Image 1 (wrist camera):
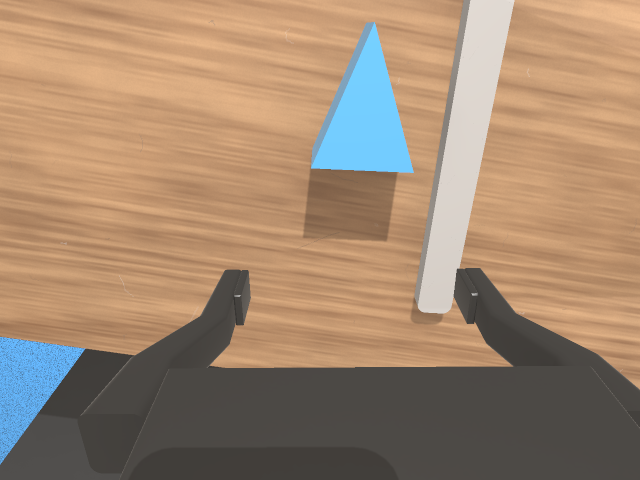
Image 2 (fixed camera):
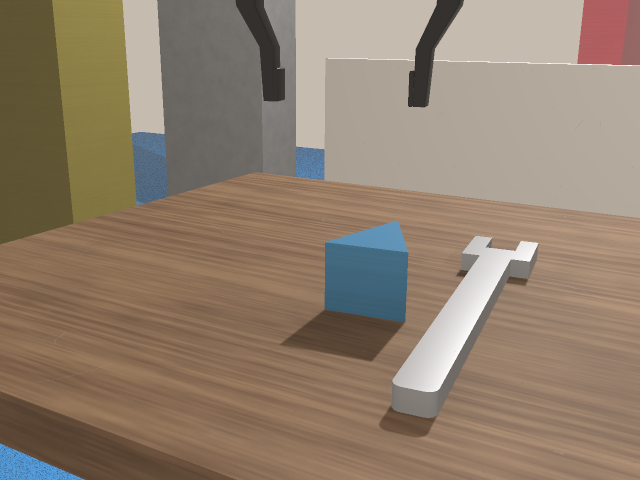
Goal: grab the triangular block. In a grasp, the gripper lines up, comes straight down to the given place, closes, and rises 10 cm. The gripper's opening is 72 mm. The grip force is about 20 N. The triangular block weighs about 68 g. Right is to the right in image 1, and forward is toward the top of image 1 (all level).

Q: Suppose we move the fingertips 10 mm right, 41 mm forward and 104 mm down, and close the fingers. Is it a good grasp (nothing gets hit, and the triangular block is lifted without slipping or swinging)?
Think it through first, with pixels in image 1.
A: Open fingertips: (292, 114) and (431, 113)
Their height above the table: 24 mm
Way in: clear.
The fingers overlap it by 20 mm from their tips.
Width at the pads: 36 mm
Once gripped, the pads press on it about 20° from head-on.
Weight: about 68 g
Center of mass: (362, 117), 2 mm horizontally from the middle of where it's gripped
The pads can hold that.
Answer: Yes.

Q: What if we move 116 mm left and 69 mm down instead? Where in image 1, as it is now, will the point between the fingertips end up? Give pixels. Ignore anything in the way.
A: (104, 213)

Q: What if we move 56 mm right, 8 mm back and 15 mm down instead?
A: (493, 284)
